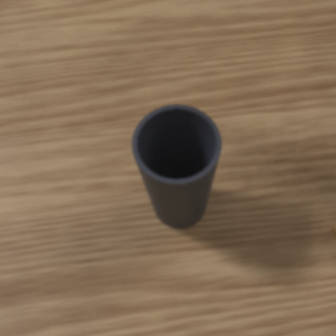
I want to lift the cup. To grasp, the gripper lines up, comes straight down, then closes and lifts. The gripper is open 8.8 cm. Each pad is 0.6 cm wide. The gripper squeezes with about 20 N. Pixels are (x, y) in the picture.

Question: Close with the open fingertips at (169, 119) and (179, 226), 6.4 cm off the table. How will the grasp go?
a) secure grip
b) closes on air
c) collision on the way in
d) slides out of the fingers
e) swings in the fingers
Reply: a
